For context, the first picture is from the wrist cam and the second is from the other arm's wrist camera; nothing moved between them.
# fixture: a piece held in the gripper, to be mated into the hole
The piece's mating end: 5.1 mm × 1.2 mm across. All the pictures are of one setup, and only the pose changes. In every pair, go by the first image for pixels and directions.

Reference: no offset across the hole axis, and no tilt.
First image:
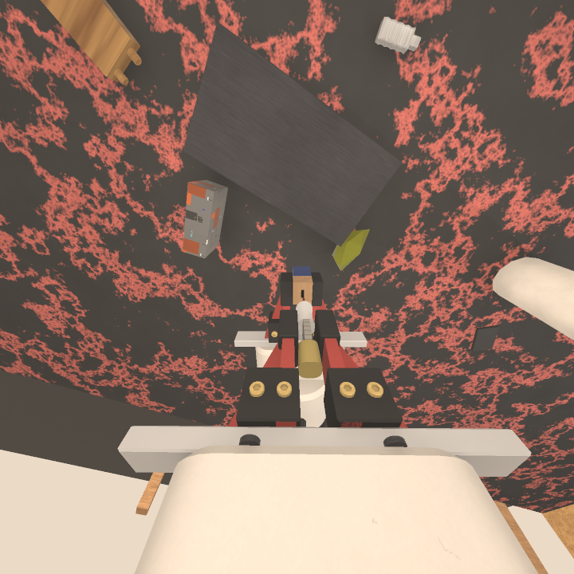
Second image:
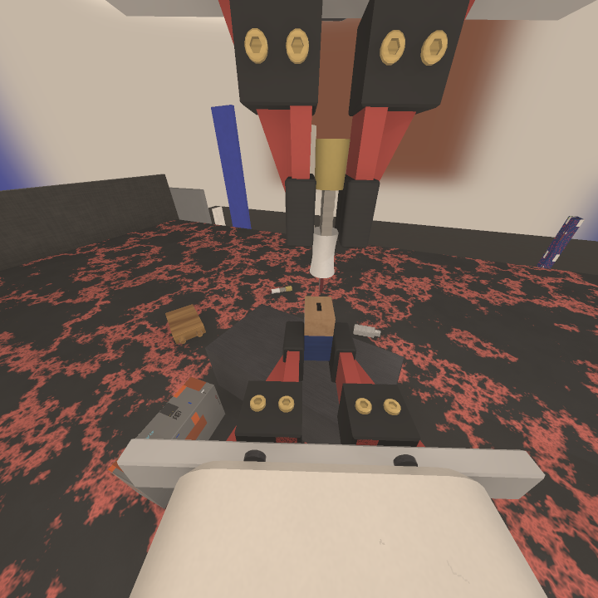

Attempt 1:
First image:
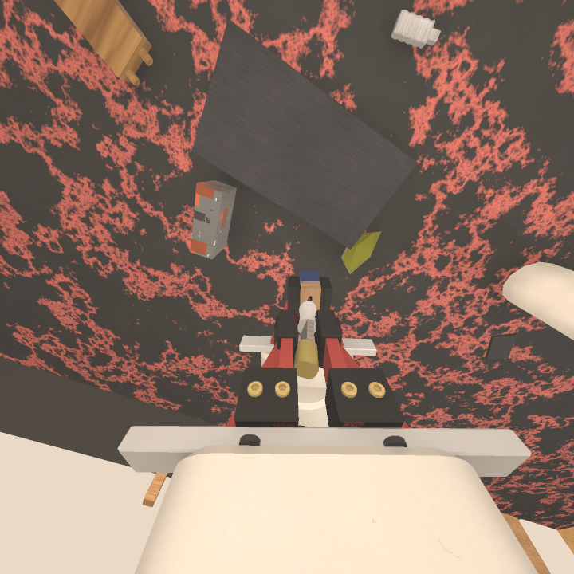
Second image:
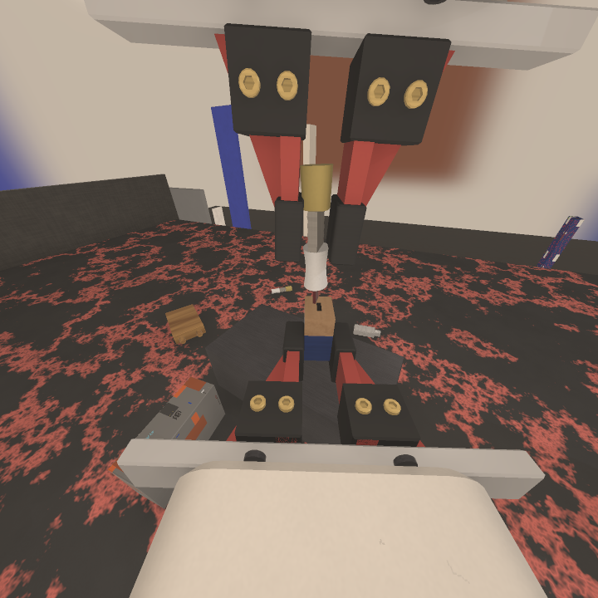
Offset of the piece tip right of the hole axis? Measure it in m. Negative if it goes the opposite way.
-0.001
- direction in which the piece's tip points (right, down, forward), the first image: [0.10, -0.49, 0.87]
